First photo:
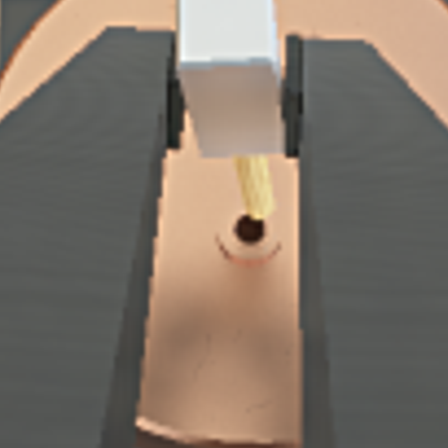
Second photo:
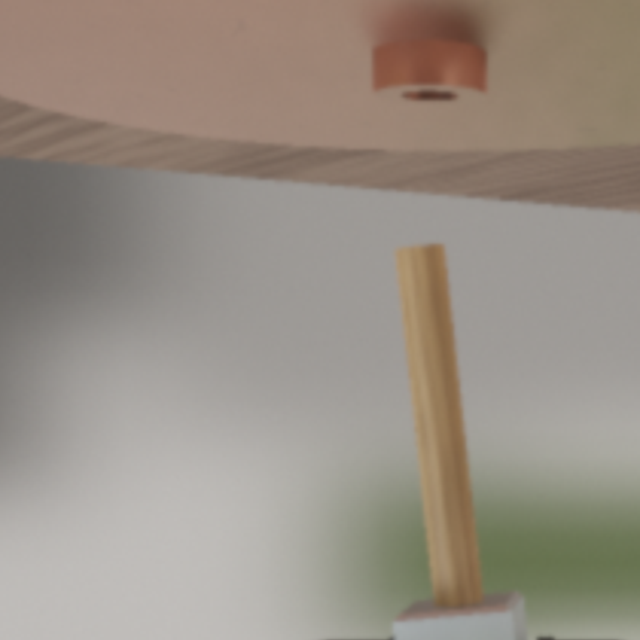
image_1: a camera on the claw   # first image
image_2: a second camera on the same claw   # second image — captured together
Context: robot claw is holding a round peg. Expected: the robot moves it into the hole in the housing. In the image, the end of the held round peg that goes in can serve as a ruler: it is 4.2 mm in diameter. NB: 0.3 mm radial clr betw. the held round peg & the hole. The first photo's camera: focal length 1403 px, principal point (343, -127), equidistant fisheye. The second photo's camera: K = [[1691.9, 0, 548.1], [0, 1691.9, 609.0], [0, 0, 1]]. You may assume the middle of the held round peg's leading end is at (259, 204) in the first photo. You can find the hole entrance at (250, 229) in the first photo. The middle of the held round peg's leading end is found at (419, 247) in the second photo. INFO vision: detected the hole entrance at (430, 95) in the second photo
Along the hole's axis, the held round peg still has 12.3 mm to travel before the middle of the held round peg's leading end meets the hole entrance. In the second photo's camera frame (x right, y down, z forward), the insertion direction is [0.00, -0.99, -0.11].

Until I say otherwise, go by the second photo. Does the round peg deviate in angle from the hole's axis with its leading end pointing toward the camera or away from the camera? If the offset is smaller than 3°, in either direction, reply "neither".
neither
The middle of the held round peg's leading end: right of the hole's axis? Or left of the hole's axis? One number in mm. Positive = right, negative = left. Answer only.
-1
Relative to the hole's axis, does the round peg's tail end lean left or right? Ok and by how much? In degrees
right, 6°
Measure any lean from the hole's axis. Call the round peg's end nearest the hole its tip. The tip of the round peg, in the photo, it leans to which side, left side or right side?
left
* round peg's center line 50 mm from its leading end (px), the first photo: (227, 42)
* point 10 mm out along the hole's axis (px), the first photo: (252, 207)
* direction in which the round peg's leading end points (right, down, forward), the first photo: [0.01, 0.55, 0.83]
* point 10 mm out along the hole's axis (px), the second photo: (431, 220)
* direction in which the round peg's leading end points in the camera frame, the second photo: [-0.10, -0.99, -0.13]
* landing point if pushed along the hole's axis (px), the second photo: (418, 95)
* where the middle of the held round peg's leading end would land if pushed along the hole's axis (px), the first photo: (256, 231)
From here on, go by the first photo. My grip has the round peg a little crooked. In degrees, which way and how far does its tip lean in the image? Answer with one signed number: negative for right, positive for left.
-6°
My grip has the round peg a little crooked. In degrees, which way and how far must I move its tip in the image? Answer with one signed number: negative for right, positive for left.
6°
